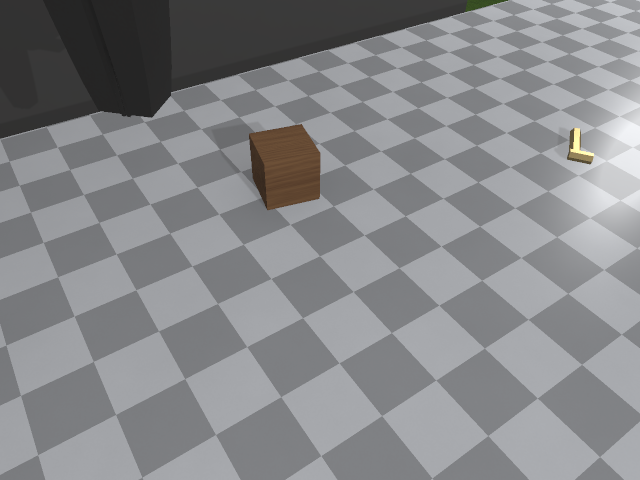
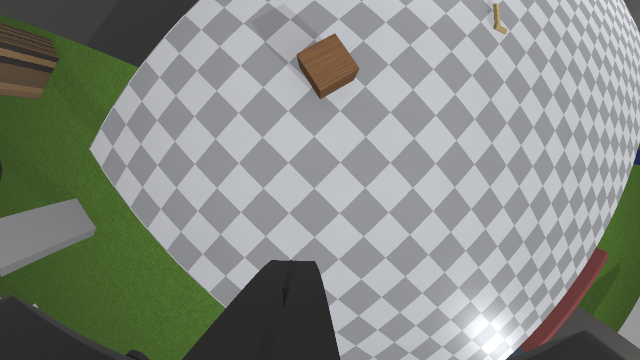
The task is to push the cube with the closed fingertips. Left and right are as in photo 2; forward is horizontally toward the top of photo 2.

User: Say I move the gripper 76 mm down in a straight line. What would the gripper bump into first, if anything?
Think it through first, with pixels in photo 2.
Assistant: Path of the gripper's tip: [293, 275] to [304, 222]
Height above the table: 115 mm to 39 mm
Nothing is in the way.
Answer: Nothing
